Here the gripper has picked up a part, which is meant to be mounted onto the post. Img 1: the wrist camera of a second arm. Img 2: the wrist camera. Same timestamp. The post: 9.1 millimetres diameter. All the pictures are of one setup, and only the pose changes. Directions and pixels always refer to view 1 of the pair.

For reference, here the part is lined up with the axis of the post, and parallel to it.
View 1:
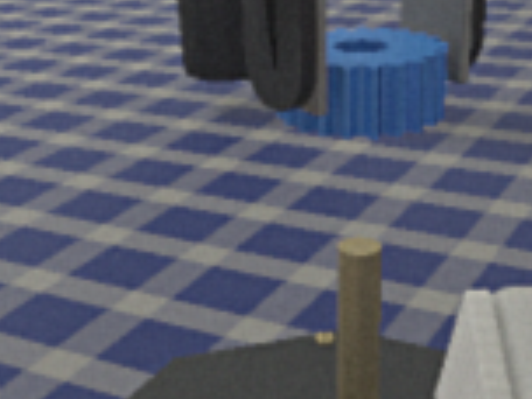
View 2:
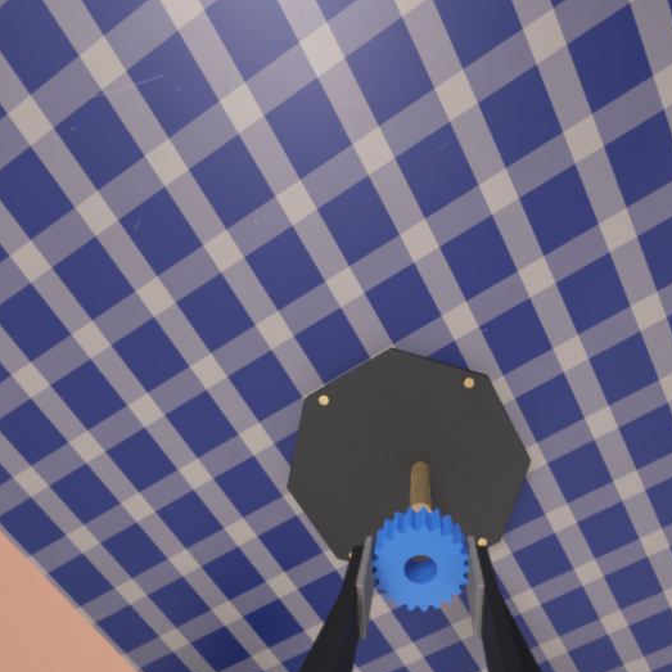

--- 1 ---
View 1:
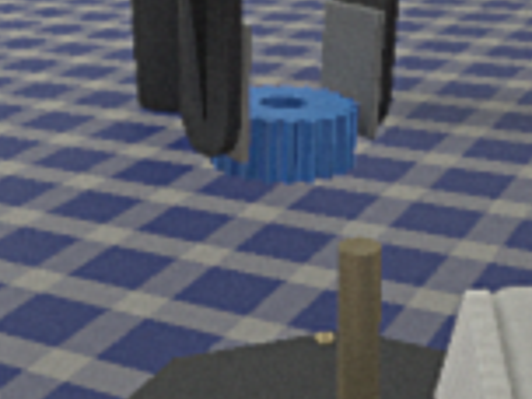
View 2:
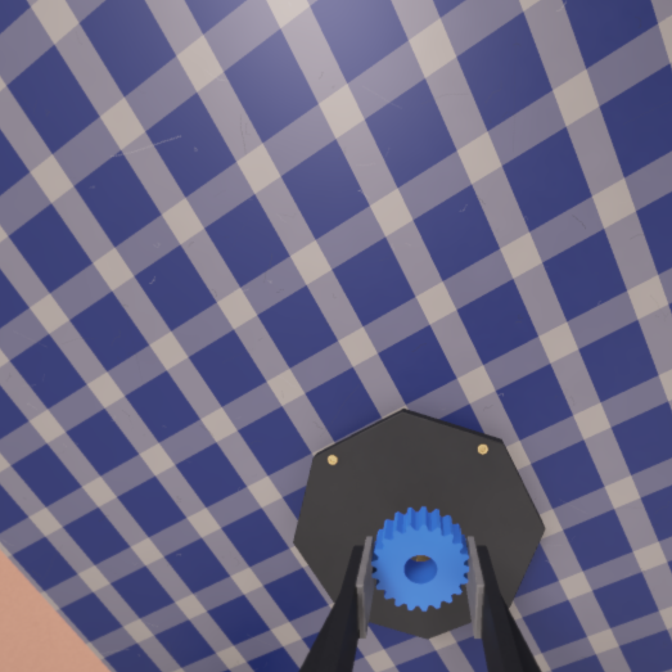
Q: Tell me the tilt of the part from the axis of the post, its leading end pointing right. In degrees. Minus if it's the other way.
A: -3
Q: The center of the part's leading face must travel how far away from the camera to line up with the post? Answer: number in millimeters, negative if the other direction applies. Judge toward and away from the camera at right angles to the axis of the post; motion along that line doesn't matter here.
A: -21.3
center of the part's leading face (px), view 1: [281, 161]
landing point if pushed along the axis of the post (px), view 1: [282, 207]
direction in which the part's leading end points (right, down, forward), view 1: [-0.01, 0.94, 0.34]

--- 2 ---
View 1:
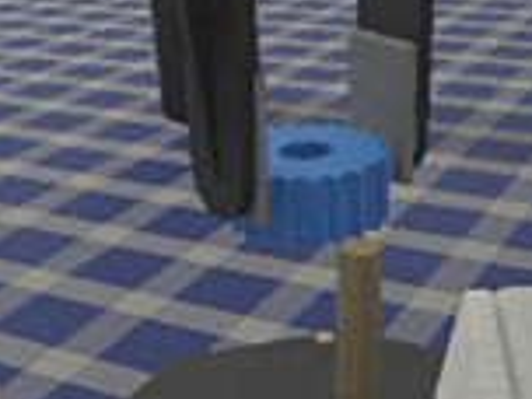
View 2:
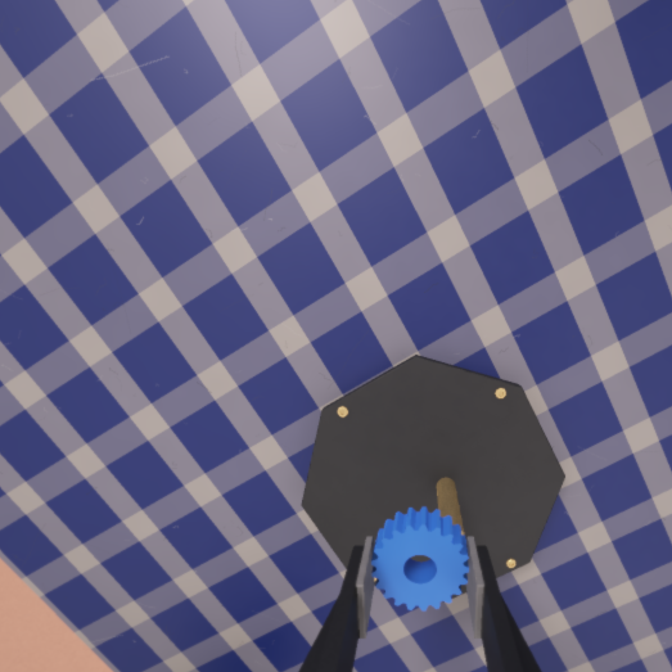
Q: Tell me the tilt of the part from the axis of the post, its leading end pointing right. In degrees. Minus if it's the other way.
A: 1
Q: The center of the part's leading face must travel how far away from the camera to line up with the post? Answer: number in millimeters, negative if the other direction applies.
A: 6.1
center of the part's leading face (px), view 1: [308, 213]
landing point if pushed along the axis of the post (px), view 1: [308, 257]
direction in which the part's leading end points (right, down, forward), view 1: [0.07, 0.92, 0.38]
